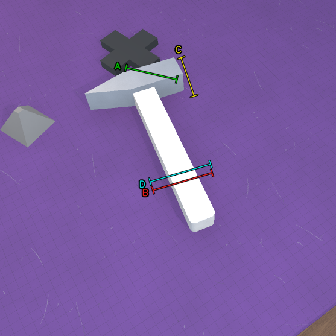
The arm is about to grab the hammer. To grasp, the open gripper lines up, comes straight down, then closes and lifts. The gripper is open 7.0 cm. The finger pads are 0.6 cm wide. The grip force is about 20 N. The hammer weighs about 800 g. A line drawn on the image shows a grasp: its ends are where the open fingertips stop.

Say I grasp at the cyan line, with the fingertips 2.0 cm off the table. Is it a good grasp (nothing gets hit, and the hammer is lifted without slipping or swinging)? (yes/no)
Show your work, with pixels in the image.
Open fingertips: (150, 181) and (210, 164)
Way in: clear.
The fingers overlap it by 0.3 cm from their tips.
Width at the pads: 2.8 cm
Once gripped, the pads press on it head-on.
Weight: about 800 g
Center of mass: (146, 90), 13.3 cm horizontally from the middle of where it's gripped
That's more twist than the pads can resist.
Answer: no
